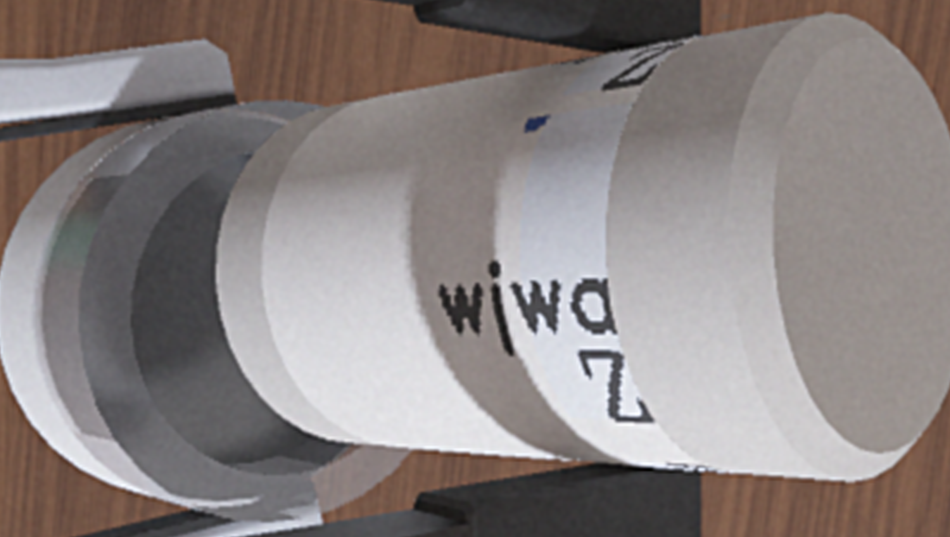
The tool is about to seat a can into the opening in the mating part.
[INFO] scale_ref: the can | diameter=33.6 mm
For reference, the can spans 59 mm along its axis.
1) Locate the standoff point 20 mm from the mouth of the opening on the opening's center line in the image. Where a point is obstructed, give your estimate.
(397, 316)
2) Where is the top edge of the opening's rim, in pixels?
(302, 148)
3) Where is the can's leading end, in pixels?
(354, 273)
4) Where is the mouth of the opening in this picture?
(294, 310)
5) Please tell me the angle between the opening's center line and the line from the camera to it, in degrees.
29.7
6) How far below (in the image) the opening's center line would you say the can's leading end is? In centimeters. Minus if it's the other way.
-0.41
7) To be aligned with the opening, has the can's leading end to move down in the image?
Yes
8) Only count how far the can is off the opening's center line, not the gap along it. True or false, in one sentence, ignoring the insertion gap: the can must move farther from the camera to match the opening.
True, it must move farther from the camera.
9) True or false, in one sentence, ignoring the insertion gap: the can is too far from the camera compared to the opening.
False, it is not too far from the camera.
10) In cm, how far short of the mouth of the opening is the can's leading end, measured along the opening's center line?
1.60 cm
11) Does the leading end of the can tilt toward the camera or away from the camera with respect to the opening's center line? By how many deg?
6.0° toward
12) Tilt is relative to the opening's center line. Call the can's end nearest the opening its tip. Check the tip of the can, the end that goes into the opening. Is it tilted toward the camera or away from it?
Toward the camera
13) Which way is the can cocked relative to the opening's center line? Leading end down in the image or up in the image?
Down
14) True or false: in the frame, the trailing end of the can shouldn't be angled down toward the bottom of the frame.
False
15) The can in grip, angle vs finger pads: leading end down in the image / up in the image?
Down
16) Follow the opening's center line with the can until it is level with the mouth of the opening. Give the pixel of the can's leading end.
(274, 272)
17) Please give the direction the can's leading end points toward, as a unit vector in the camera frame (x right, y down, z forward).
[-0.79, 0.04, 0.61]
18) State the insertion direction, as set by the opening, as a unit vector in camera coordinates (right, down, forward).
[-0.72, 0.00, 0.69]
